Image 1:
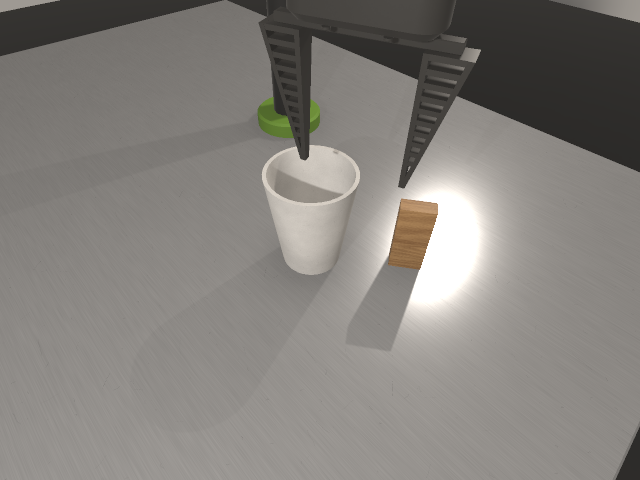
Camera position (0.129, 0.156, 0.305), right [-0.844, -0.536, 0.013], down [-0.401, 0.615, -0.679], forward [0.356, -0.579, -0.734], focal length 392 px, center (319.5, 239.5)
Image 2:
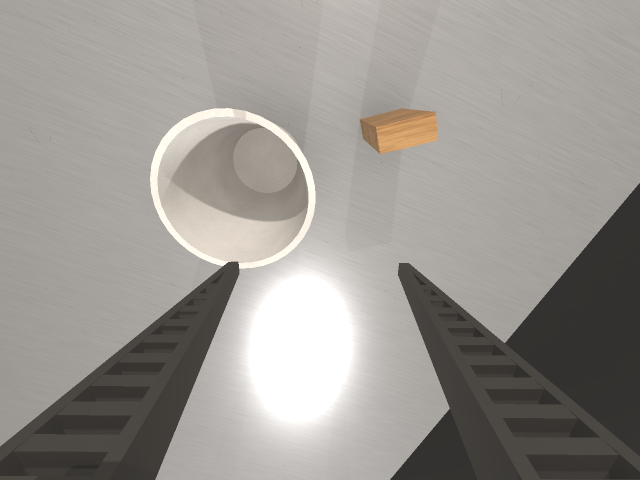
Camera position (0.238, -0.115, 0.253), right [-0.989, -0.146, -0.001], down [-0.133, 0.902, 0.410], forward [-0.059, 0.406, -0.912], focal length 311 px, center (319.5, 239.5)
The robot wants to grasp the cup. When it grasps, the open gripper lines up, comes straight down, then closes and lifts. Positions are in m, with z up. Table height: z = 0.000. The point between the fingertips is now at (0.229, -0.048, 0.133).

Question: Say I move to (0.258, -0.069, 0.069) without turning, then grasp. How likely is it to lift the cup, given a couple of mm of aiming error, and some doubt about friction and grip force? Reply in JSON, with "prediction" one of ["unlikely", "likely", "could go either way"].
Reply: {"prediction": "likely"}

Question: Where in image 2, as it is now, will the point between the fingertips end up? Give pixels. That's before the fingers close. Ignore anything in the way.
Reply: (275, 179)

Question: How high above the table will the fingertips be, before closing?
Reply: 0.069 m

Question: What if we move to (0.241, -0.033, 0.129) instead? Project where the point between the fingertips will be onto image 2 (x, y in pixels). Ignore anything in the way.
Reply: (289, 288)

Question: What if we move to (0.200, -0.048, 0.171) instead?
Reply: (405, 335)

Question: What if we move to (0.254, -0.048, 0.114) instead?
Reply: (268, 242)

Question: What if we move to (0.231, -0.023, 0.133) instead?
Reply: (306, 312)
